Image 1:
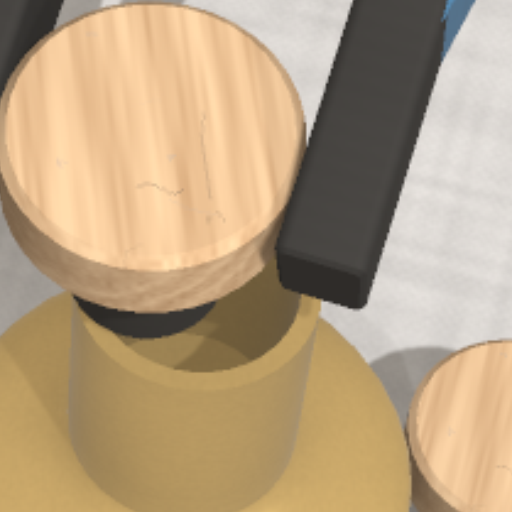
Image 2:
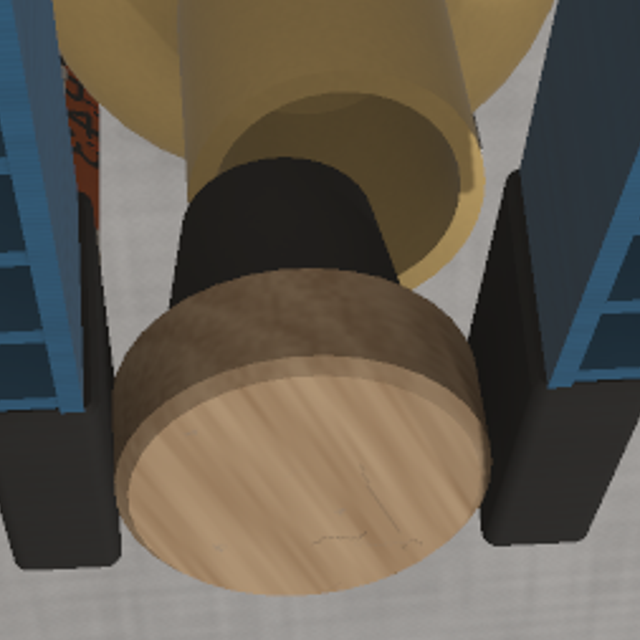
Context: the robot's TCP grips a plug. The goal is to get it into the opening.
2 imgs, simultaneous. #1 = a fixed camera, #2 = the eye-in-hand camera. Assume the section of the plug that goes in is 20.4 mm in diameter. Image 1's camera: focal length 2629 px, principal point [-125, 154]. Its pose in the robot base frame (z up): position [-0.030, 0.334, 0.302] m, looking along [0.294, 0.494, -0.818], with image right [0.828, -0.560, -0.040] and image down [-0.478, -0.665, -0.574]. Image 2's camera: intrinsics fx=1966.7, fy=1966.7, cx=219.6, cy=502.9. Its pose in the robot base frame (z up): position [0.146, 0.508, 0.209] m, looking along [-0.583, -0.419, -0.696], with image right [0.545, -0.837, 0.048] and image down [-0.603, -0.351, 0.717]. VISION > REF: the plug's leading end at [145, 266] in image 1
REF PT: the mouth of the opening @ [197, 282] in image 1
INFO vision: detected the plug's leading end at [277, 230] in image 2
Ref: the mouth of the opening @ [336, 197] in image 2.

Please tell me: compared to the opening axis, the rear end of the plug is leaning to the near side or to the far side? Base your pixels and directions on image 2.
Far side
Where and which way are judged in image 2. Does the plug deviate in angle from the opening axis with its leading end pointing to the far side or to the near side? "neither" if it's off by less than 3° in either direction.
Near side
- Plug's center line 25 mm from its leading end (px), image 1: [149, 144]
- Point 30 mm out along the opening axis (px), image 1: [217, 109]
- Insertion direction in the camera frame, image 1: [0.04, 0.57, 0.82]
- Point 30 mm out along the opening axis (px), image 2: [372, 444]
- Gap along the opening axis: 2.4 mm
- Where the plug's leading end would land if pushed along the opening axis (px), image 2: [275, 212]
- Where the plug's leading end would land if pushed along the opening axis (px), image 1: [144, 278]
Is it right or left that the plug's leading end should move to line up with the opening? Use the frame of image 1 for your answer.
Right
